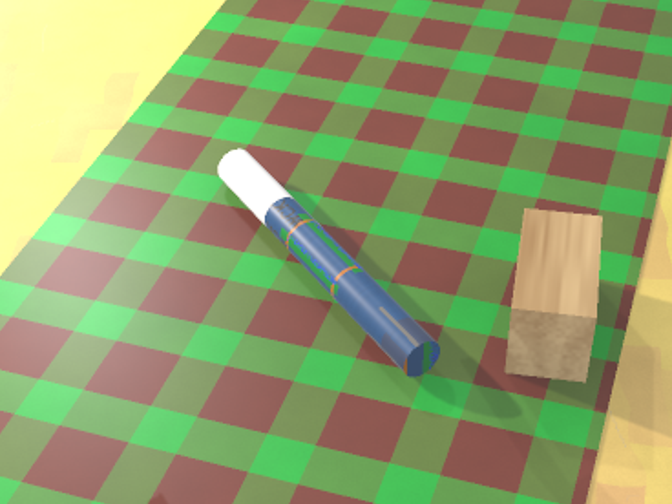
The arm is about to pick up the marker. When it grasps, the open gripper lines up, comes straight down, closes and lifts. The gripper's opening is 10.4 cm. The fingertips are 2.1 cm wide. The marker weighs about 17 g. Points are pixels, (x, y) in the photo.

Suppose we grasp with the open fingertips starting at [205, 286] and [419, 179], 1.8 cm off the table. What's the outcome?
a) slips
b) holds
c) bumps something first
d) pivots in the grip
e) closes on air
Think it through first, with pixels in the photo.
Way in: clear.
Between the pads: nothing. They close 0.2 cm short of it.
Answer: e
